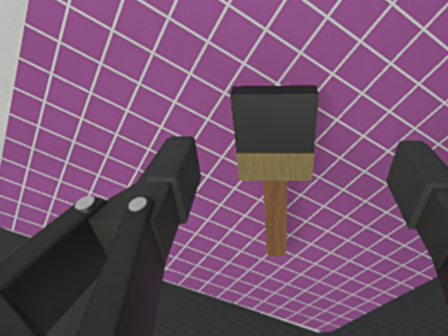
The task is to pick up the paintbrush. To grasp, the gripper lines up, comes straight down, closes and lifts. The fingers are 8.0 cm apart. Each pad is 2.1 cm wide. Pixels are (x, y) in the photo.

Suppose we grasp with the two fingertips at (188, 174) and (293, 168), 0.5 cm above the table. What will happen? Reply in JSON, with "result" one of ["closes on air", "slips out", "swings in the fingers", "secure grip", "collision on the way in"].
{"result": "collision on the way in"}
